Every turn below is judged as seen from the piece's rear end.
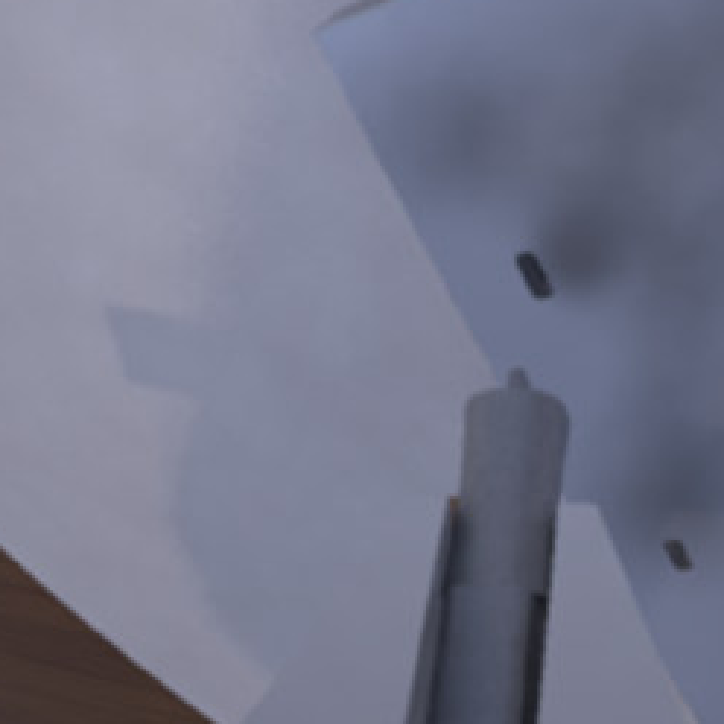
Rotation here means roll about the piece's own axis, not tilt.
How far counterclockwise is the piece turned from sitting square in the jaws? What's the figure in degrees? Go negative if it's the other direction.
10
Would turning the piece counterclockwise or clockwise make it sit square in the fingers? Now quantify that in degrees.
10° clockwise
